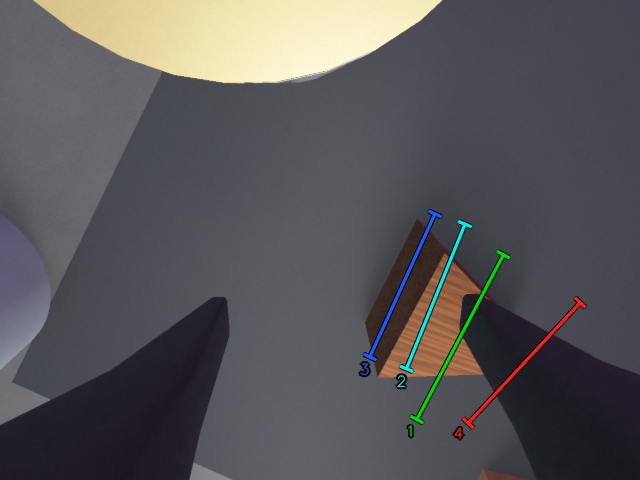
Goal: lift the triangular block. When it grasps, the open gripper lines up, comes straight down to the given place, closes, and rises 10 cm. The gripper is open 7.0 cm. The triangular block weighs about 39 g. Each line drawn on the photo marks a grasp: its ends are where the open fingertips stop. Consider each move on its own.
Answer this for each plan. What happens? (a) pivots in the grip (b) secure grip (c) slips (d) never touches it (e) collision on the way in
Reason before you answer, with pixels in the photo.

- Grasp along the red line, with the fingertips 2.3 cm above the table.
Open fingertips: (468, 423) and (580, 302)
Way in: clear.
The fingers overlap it by 1.7 cm from their tips.
Width at the pads: 0.4 cm
Once gripped, the pads press on it about 25° from head-on.
Weight: about 39 g
Center of mass: (444, 310), 3.8 cm horizontally from the middle of where it's gripped
The pads can hold that.
Answer: b

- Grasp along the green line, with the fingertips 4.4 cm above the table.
Open fingertips: (416, 419) and (503, 254)
Way in: clear.
Between the pads: nothing. They close 0.5 cm short of it.
Answer: d
